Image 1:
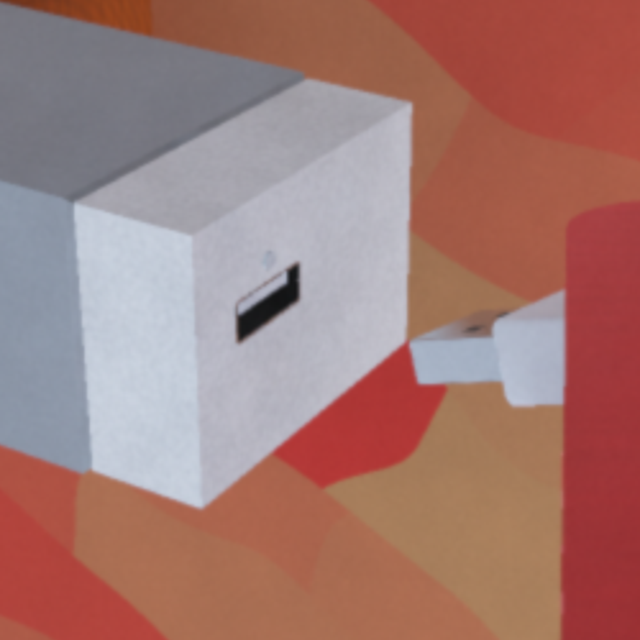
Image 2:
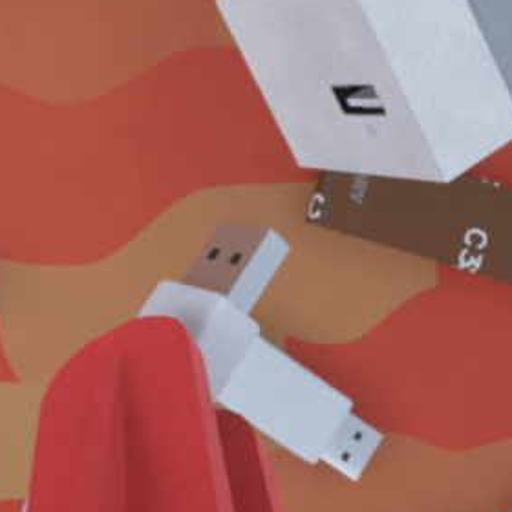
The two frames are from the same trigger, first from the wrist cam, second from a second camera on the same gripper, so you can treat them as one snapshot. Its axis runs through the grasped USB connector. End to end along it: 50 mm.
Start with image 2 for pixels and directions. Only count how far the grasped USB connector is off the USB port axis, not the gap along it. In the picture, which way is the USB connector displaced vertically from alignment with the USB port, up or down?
Down

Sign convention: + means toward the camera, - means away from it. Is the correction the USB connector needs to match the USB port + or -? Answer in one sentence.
The correction is -.

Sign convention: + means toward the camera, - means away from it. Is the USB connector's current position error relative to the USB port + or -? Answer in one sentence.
The error is +.

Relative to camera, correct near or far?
Far

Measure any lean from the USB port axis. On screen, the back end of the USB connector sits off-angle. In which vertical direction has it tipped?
Down

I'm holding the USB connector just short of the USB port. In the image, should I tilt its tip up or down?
Down
